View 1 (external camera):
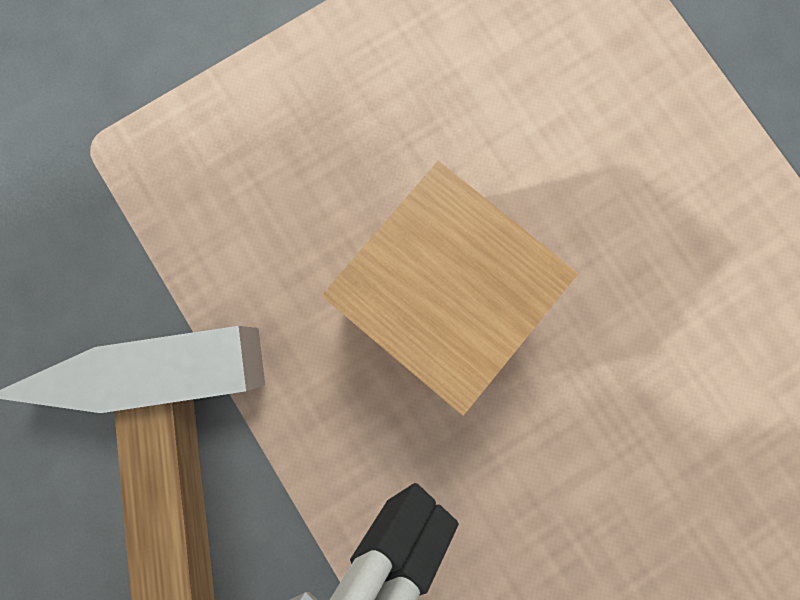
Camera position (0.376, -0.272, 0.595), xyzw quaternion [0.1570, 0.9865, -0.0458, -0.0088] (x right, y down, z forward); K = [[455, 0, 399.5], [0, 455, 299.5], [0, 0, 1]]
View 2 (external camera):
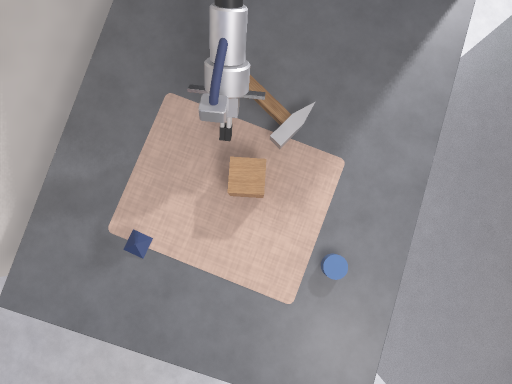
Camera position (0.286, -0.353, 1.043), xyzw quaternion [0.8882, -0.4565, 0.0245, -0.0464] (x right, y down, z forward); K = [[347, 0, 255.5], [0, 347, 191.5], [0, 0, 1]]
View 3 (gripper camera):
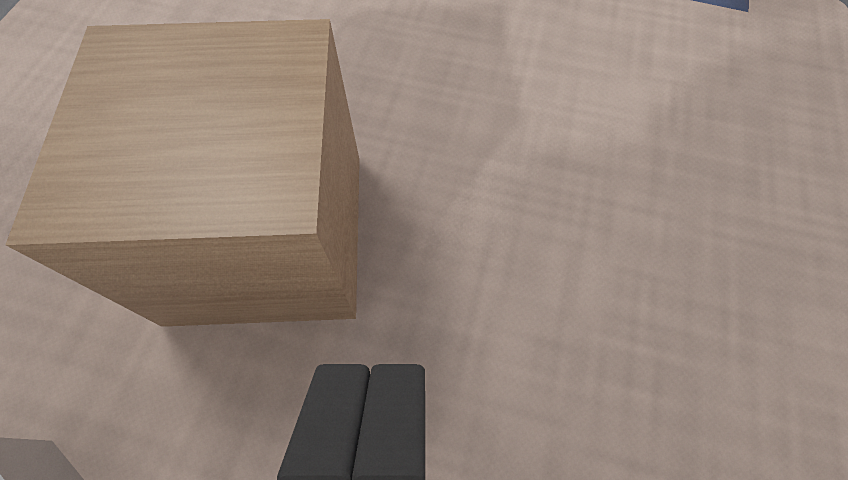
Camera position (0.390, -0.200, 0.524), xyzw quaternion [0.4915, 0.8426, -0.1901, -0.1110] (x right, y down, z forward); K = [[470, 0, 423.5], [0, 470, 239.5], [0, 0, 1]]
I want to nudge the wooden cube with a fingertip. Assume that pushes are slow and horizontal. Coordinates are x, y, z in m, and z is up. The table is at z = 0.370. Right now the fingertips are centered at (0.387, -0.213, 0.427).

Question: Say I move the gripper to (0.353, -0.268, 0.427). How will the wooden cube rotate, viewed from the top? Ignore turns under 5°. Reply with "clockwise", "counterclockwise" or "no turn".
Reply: counterclockwise

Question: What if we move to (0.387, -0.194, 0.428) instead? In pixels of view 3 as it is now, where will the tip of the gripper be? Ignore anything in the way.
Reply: (461, 466)

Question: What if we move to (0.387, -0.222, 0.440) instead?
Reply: (324, 379)

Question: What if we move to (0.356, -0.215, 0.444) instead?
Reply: (443, 241)
